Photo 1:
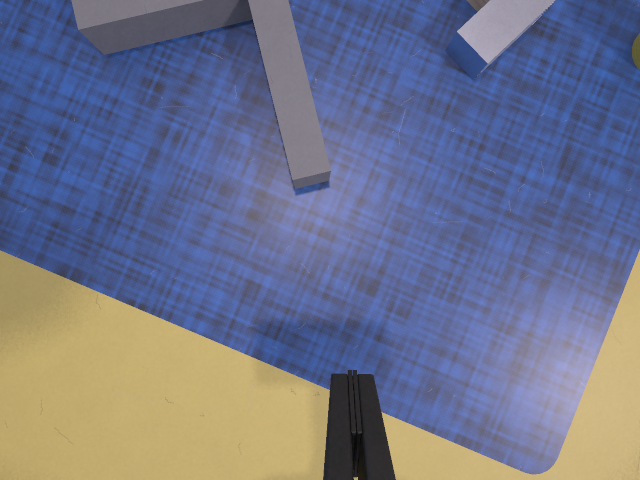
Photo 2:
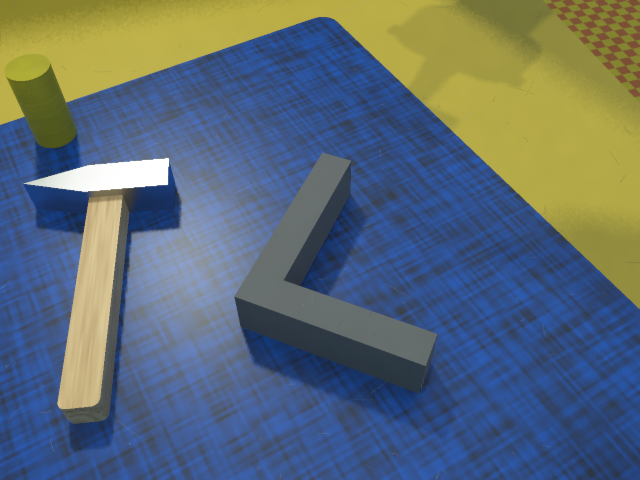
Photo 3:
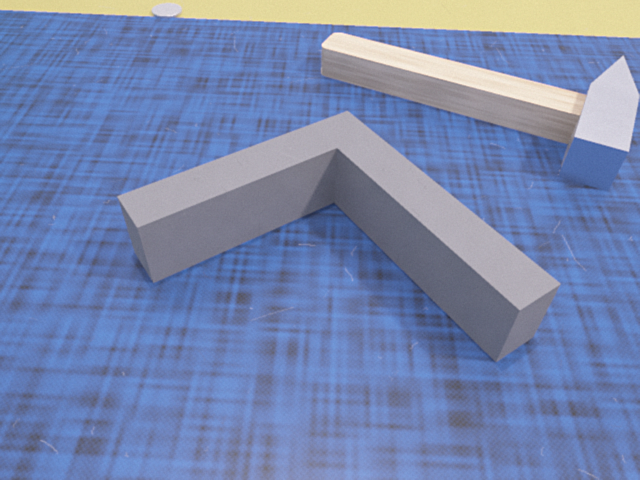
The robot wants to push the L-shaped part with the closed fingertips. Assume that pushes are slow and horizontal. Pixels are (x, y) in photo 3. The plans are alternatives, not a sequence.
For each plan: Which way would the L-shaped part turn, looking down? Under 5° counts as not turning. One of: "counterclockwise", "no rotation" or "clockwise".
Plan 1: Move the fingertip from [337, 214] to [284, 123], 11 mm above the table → no rotation
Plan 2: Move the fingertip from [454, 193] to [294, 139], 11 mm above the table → counterclockwise
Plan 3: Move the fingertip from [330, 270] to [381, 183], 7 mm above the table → counterclockwise
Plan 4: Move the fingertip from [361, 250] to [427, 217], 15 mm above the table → counterclockwise
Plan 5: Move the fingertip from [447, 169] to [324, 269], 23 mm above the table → clockwise
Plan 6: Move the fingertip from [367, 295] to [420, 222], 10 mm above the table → counterclockwise
